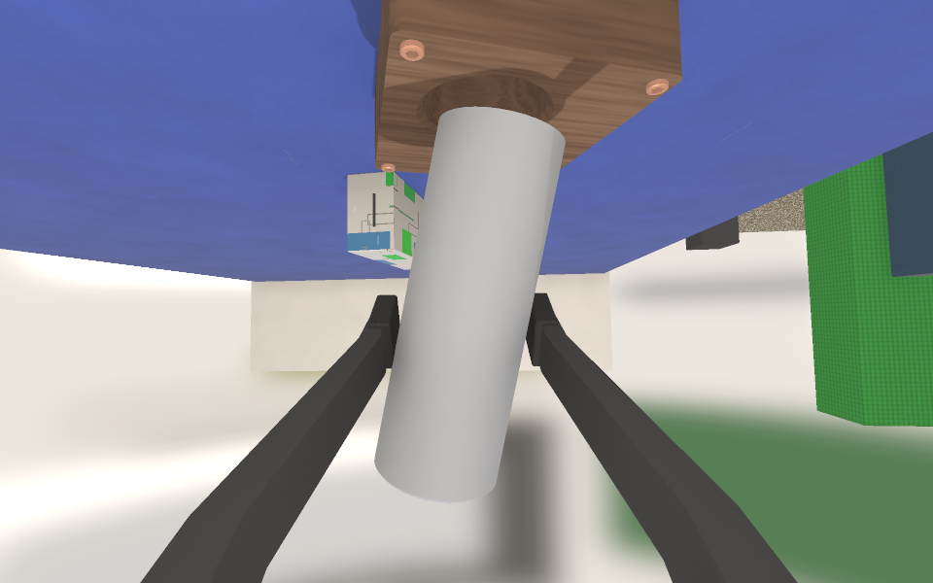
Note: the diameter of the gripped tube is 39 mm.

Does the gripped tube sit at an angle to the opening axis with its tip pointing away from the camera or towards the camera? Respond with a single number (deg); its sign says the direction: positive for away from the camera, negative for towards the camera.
-5
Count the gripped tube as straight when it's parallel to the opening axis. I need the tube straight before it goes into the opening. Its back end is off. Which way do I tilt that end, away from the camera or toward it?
Toward the camera.
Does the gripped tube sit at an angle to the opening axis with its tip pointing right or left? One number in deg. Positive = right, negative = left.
12
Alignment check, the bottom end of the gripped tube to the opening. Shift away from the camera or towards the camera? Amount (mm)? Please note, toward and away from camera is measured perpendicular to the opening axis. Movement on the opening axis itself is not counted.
Away, 4 mm
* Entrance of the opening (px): (484,114)
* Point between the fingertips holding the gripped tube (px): (462,314)
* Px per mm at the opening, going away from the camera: 1.5
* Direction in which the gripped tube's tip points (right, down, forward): [0.19, -0.98, -0.04]
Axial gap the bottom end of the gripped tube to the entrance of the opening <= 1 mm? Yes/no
No
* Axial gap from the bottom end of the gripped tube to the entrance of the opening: 9 mm
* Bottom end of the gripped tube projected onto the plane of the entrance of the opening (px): (500,106)
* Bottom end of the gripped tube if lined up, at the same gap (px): (484,141)
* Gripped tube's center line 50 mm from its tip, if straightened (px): (504,298)
